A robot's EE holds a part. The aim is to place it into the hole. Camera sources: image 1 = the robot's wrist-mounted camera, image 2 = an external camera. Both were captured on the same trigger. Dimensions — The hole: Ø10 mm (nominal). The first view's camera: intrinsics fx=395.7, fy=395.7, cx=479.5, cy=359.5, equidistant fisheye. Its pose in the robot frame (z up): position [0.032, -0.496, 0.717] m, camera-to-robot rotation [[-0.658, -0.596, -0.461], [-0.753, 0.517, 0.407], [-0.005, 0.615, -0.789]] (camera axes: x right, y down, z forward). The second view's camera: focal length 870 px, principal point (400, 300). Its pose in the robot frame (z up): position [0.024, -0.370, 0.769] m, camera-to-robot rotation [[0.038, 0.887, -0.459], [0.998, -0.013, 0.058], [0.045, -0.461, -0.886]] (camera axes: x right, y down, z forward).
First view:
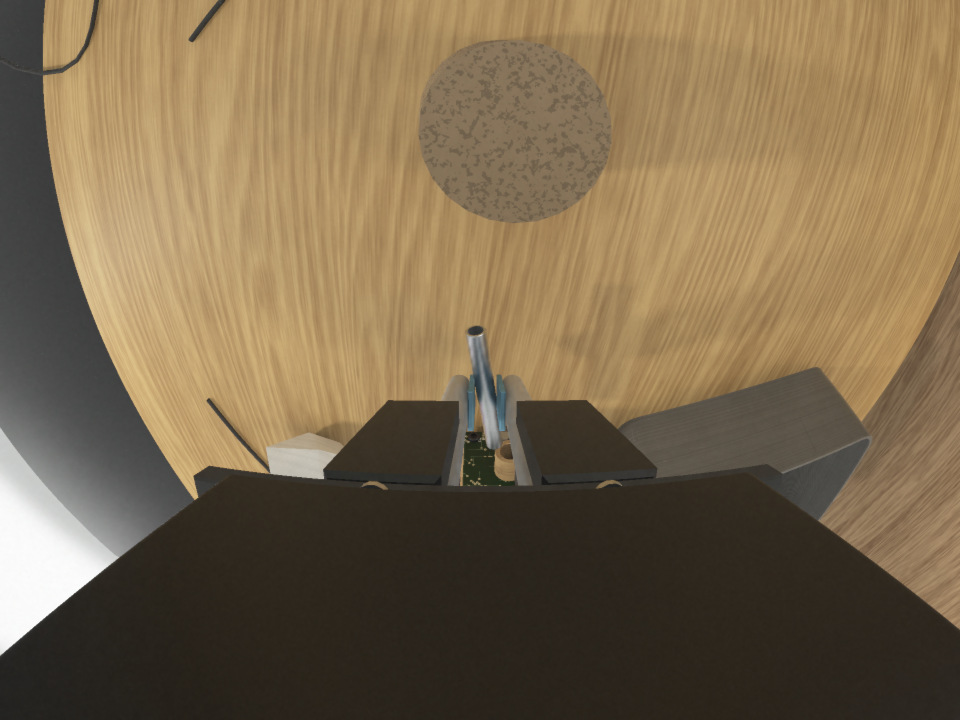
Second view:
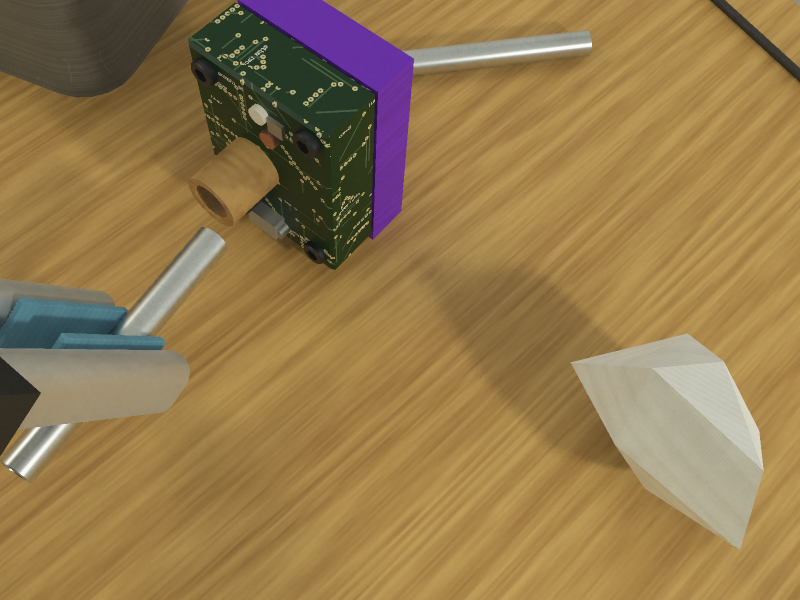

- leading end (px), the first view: (494, 442)
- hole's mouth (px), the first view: (509, 451)
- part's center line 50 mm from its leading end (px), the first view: (481, 364)
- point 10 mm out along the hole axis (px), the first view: (510, 438)
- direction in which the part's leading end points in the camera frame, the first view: [0.13, 0.78, 0.61]
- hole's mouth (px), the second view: (210, 202)
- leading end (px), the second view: (213, 239)
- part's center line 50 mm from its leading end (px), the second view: (70, 407)
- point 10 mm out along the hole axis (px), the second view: (181, 229)
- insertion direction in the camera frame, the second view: [0.62, -0.68, 0.39]
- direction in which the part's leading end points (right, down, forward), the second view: [0.52, -0.74, 0.42]
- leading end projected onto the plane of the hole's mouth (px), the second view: (234, 220)
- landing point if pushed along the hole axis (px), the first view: (494, 451)
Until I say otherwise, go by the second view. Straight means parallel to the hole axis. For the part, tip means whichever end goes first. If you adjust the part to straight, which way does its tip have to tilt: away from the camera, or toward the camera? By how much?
Toward the camera, 4 degrees
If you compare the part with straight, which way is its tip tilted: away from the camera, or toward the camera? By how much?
Away from the camera, 4 degrees
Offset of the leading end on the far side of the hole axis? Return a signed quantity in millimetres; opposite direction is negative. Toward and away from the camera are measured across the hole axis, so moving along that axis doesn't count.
-4.2
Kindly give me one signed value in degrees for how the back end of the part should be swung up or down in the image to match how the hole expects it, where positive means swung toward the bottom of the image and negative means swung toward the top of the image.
-6°
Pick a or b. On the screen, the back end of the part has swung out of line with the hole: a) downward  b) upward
a
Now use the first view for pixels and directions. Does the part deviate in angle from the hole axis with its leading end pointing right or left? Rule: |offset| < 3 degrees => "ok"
right
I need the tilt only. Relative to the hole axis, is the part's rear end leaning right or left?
left
